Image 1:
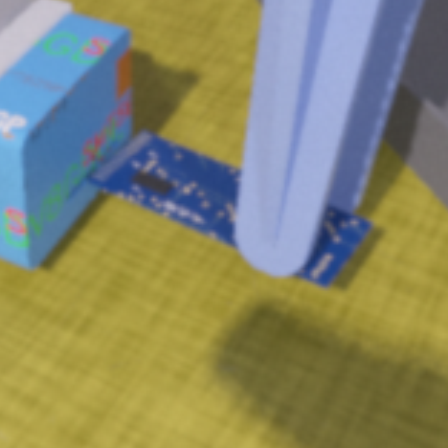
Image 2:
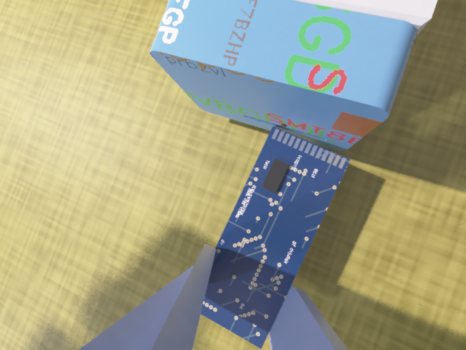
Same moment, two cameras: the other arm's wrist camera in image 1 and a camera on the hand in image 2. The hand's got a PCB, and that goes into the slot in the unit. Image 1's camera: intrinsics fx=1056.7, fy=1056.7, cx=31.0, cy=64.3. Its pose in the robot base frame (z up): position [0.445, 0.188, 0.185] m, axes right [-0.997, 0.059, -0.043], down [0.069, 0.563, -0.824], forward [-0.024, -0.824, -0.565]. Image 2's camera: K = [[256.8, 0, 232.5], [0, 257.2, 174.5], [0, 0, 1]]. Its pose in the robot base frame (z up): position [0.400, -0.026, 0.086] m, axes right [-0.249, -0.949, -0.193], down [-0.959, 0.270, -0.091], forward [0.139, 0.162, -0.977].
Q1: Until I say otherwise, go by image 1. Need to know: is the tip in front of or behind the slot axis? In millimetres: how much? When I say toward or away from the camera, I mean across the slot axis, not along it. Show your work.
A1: Image 1: tip at [116, 155], slot at [93, 169]
Image 2: tip at [310, 142], slot at [283, 127]
Let g be the gap along the axis, d the offset away from image 1's camera, and s the offset downward in image 1
s ≈ -5.7 mm
In image 1 it looks 4.8 mm out along the axis: 0.93 g + 0.37 d = 4.8
In image 2 it looks 10.1 mm across the axis (right is positive): 0.78 d - 0.62 s = 10.1
Solving: g = 1.8 mm, d = 8.4 mm
Final answer: behind, 8.4 mm
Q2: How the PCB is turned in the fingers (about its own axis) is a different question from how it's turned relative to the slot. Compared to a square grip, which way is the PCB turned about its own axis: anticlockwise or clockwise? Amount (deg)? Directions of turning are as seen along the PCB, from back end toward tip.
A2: anticlockwise, 8 deg
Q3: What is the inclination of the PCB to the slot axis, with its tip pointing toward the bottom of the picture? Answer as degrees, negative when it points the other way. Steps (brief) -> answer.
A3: Tip at [116, 155]
50 mm back along its center line: [281, 225]
If it were straight, that would be at [289, 213]
The difference has a component of 13.5 px toward the bottom of the picture
At about 3.91 px/mm, that's 13.5 / 3.91 = 3.5 mm
Its back end leans asin(3.5 / 50) = 4° that way, so its tip points toward the top of the picture
Final answer: -4
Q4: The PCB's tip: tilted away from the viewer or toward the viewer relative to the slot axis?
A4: away
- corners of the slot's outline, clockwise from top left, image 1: [117, 138], [117, 143], [68, 202], [67, 197]
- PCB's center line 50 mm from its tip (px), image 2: [247, 276]
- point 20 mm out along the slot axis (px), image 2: [264, 183]
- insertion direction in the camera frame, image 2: [0.33, -0.94, 0.02]
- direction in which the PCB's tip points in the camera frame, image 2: [0.43, -0.90, 0.00]
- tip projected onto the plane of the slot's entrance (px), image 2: [312, 137]
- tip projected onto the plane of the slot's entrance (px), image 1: [110, 153]
